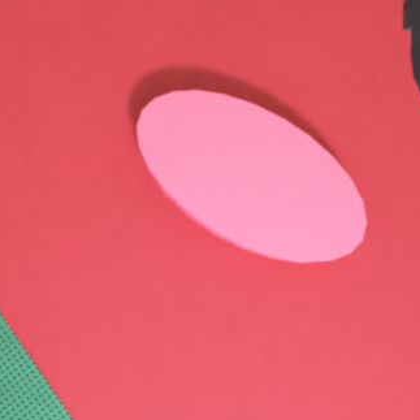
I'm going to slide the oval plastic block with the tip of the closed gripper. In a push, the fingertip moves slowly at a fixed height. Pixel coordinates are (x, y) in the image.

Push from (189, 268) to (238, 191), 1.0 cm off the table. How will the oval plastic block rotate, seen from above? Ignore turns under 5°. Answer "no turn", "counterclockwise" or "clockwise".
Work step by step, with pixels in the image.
In the image, it goes mostly up.
The center of mass is at (247, 176).
The push's line passes through the center of mass.
Pushing up, through the center of mass, slides it with almost no turn.
Answer: no turn
